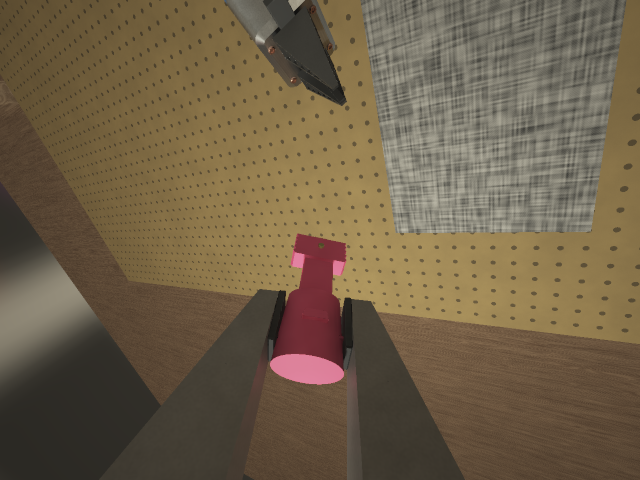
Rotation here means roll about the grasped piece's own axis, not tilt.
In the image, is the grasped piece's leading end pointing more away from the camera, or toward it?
away

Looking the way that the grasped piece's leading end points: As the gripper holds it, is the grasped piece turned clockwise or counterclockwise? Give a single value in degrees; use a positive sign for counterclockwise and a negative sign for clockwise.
-7
